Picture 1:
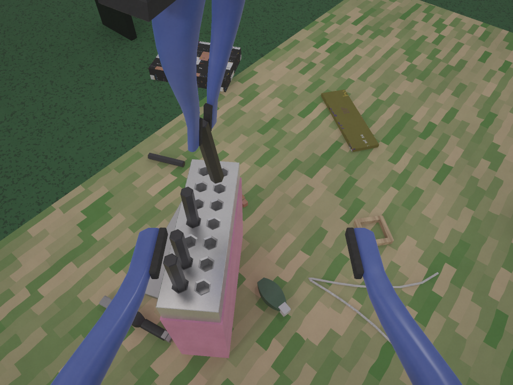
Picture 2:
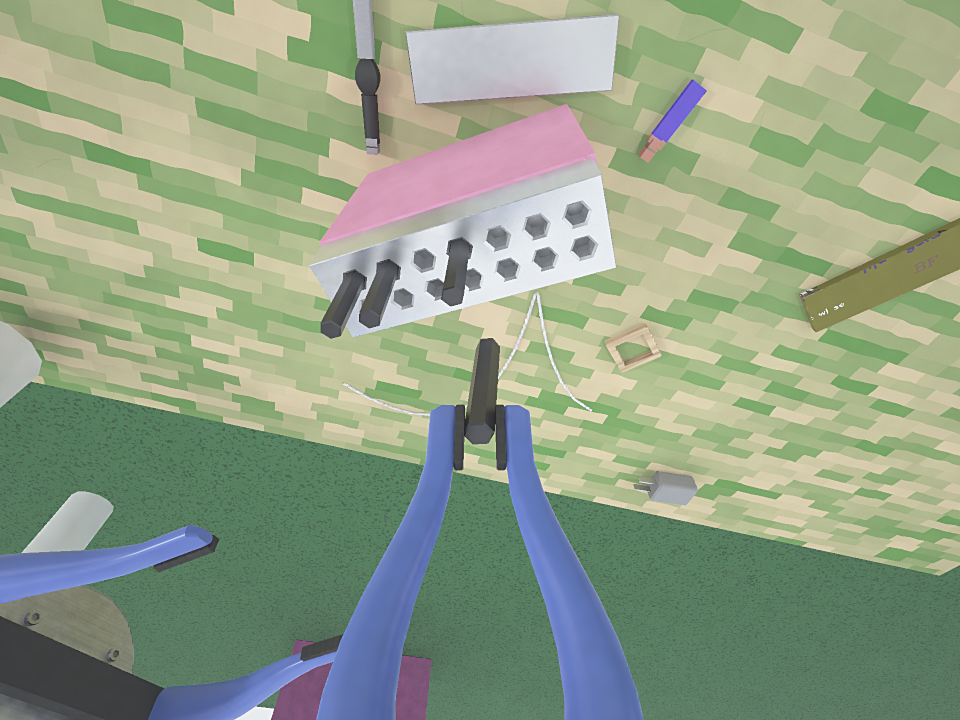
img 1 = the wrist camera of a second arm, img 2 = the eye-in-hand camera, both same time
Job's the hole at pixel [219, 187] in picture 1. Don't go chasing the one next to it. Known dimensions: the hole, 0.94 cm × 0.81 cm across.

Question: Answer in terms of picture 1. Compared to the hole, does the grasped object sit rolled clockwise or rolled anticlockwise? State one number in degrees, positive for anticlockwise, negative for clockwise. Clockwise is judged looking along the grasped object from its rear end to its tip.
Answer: -10

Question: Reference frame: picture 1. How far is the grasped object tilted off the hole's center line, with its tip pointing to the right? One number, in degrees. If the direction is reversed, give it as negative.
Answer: 7

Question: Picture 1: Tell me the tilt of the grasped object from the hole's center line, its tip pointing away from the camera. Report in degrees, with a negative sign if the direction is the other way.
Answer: -2

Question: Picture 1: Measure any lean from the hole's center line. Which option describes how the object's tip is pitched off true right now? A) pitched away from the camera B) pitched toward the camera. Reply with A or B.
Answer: B

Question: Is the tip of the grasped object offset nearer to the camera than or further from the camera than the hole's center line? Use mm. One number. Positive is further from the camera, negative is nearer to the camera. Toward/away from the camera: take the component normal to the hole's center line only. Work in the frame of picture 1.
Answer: -25.5
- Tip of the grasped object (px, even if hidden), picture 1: (217, 178)
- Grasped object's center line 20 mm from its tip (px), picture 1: (210, 157)
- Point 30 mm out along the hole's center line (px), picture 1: (216, 162)
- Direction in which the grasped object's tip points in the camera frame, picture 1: [0.11, 0.60, 0.79]
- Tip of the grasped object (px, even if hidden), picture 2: (488, 346)
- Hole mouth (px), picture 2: (544, 259)
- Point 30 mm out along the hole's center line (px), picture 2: (551, 297)
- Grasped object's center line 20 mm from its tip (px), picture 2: (484, 378)
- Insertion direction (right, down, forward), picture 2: [0.03, -0.63, 0.78]
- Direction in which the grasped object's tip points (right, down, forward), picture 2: [0.07, -0.53, 0.85]
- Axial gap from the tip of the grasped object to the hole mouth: 42.9 mm
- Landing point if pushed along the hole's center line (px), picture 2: (490, 285)
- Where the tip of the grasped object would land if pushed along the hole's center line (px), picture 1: (221, 215)

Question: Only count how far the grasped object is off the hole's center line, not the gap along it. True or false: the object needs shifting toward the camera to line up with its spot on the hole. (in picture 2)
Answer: True

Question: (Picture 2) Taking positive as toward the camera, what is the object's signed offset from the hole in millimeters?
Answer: -10.2 mm
